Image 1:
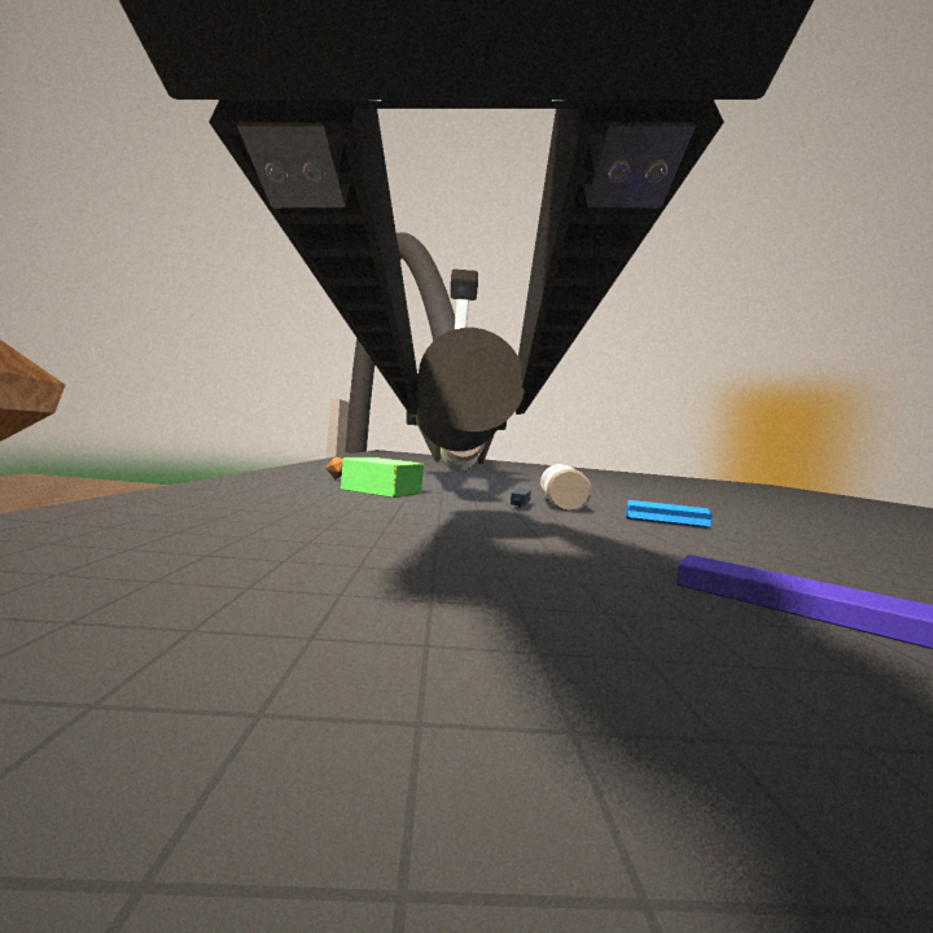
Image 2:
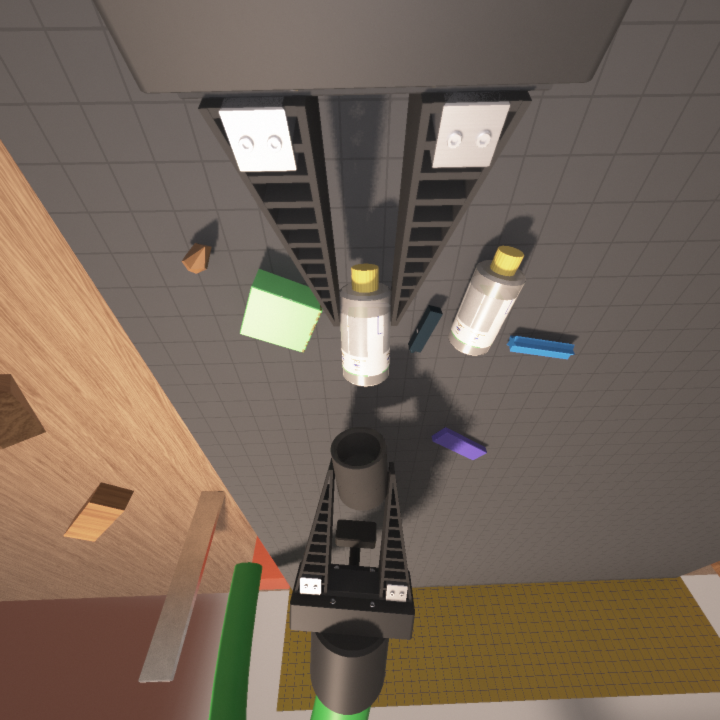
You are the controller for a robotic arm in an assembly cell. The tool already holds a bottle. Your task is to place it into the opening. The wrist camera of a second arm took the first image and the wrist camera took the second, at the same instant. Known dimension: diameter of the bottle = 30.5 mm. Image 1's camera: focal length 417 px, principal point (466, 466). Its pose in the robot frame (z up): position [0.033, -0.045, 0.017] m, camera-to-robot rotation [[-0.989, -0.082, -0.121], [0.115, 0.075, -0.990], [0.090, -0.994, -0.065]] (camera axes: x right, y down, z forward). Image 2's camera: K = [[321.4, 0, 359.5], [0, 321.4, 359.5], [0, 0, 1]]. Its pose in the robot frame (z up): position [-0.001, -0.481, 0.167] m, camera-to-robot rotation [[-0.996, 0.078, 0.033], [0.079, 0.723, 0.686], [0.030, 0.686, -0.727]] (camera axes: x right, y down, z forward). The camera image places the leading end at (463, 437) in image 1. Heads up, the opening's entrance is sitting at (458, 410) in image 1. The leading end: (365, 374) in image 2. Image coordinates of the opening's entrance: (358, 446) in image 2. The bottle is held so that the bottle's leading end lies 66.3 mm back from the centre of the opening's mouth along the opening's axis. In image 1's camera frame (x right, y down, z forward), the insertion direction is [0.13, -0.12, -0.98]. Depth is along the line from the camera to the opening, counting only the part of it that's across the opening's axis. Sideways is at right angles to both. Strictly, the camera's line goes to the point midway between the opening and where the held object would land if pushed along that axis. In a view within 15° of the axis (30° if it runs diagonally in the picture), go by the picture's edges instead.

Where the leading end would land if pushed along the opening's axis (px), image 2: (372, 444)
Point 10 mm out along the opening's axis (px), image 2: (357, 436)
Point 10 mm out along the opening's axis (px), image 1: (456, 415)
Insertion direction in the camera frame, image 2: [0.08, 0.84, 0.53]
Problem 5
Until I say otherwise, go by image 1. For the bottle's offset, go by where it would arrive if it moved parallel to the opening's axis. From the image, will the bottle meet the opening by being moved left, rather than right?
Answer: Yes
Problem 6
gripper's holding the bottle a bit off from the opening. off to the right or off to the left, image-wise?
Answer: to the right
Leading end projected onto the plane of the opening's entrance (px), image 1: (479, 413)
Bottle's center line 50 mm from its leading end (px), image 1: (459, 451)
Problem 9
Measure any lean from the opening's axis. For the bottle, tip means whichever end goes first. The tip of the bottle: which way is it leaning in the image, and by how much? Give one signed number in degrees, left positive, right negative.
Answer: 4°
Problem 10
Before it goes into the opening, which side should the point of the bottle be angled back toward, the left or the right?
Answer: It should be angled back toward the right.
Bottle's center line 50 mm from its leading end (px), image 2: (365, 303)
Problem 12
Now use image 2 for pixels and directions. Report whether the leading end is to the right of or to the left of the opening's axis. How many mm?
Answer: Right, 11 mm
